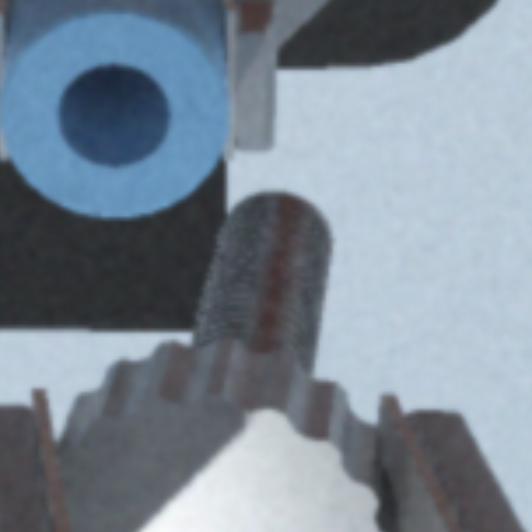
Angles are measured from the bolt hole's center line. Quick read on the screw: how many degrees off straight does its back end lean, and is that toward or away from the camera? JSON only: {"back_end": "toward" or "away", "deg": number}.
{"back_end": "toward", "deg": 2.2}

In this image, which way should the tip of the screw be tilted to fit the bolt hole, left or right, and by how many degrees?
Left, 8.7 degrees

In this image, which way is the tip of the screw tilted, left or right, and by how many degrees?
Right, 8.7 degrees

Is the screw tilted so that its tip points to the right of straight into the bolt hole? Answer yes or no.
yes

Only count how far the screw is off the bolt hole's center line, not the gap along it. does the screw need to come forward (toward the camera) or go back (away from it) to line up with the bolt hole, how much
forward, 5.5 mm

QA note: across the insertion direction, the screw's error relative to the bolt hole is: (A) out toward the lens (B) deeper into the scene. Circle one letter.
B

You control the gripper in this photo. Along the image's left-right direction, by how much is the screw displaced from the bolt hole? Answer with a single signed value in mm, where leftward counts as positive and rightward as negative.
-11.2 mm

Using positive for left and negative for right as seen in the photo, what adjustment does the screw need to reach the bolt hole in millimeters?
+11.2 mm
